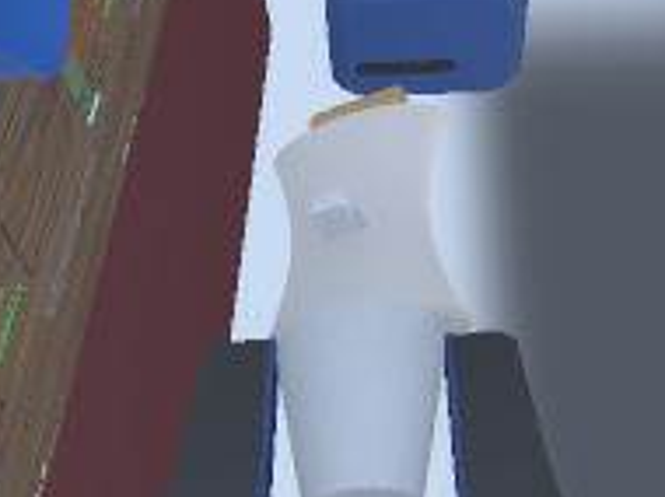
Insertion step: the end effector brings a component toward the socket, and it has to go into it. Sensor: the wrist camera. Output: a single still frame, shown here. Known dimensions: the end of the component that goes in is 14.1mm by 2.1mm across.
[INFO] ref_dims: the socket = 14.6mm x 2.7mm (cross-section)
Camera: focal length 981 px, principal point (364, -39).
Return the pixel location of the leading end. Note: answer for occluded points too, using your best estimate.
(358, 105)
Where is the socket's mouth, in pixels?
(405, 67)
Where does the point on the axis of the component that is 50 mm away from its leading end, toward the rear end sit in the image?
(362, 461)
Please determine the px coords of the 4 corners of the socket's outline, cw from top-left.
(354, 63), (456, 59), (456, 71), (355, 76)
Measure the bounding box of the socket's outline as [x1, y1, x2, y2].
[354, 59, 456, 76]
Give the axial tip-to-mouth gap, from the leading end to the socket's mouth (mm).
8.2 mm
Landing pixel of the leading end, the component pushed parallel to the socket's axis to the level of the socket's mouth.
(356, 61)
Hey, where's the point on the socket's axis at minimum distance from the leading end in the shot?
(409, 112)
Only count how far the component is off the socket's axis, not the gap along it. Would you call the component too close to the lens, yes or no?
Yes
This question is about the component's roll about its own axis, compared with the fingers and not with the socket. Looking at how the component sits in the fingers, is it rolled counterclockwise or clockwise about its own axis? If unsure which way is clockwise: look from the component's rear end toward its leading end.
counterclockwise
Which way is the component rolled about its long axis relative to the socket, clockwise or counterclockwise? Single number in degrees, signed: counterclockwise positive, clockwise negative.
21.5
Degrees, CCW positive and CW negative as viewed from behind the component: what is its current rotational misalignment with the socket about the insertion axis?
21.5°
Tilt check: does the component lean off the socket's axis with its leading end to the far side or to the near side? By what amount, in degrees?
far side, 8.5°
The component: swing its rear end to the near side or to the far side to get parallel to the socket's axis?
far side
